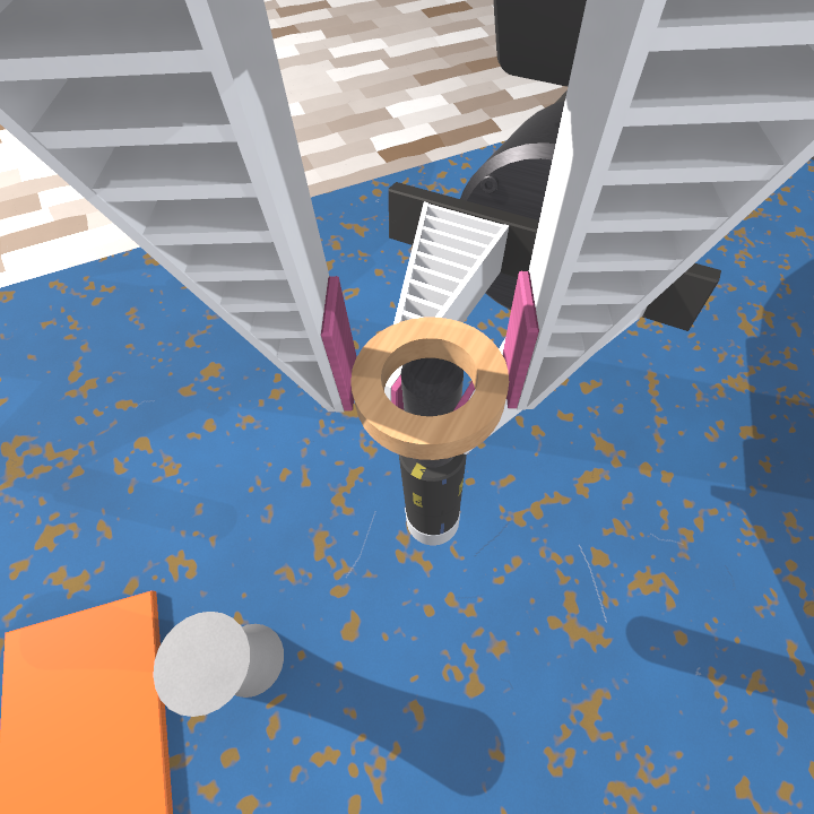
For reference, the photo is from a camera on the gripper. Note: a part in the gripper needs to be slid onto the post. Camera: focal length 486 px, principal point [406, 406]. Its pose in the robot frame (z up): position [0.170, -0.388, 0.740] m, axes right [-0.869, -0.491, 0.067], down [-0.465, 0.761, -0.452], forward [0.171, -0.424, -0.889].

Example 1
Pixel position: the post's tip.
[432, 366]

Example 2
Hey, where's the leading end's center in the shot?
[429, 393]

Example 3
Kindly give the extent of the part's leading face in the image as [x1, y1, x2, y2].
[355, 337, 504, 460]

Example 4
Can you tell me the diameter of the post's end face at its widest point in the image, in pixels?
43

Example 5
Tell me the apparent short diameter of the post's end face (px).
34

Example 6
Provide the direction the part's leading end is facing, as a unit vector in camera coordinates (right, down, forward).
[0.05, 0.54, 0.84]

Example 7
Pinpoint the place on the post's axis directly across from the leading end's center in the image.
[432, 361]

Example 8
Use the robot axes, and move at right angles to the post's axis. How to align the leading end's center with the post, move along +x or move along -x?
+x

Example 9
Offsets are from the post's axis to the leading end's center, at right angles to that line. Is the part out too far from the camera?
No

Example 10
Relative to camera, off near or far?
Near

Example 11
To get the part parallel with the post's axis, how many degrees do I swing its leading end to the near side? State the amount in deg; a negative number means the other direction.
0

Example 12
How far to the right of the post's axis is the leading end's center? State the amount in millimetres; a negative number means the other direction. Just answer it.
-0.5

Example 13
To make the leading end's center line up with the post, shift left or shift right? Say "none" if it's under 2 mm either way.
none

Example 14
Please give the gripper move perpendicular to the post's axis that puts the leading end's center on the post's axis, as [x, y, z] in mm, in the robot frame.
[3.0, -6.8, -0.7]

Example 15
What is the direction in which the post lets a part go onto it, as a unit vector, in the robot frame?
[-0.15, 0.04, -0.99]

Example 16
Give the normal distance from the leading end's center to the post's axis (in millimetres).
7.5
